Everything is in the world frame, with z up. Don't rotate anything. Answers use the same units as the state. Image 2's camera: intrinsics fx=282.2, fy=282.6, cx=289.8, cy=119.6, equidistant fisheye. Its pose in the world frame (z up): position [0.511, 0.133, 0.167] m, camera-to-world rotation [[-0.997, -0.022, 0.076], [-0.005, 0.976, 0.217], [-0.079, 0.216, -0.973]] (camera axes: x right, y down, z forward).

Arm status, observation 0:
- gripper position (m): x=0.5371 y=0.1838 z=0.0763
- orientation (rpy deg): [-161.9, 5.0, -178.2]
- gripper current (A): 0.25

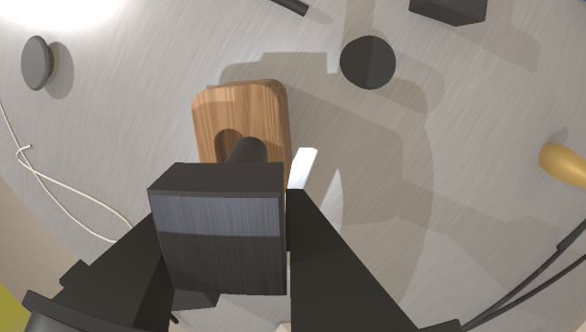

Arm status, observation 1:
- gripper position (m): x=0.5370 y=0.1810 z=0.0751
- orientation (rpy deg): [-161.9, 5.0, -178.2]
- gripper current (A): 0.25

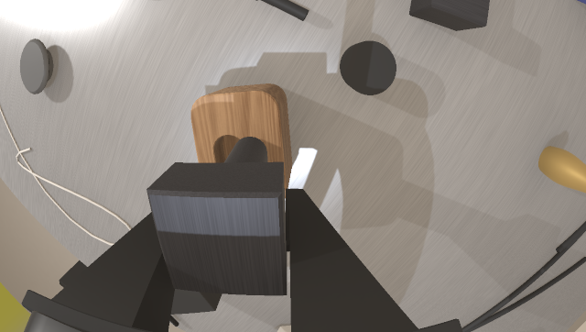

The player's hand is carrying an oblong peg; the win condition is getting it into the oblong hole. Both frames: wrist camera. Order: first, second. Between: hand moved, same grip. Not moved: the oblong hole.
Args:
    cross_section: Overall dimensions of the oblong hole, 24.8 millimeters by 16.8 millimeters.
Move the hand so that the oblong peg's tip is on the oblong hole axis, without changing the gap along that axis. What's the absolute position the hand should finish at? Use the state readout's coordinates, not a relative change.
x=0.5478 y=0.1815 z=0.0751
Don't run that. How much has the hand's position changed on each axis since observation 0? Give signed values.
x=-0.0001 y=-0.0028 z=-0.0012
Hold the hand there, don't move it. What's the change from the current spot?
x=0.0000 y=0.0000 z=0.0000
